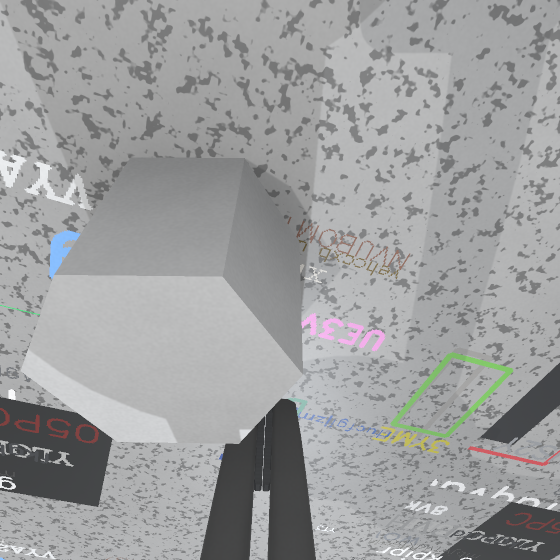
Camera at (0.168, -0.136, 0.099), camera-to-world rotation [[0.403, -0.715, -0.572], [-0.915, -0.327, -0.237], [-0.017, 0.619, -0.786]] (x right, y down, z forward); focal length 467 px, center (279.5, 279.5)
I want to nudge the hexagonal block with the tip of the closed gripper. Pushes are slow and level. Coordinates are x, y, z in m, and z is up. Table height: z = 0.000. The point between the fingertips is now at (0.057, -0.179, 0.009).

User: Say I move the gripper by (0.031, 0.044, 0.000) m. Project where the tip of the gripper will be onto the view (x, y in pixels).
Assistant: (150, 285)

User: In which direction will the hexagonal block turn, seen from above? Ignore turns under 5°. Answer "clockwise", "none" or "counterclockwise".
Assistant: clockwise

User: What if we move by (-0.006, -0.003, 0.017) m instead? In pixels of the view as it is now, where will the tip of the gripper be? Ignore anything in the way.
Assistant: (265, 463)

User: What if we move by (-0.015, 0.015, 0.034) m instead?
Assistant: (187, 526)
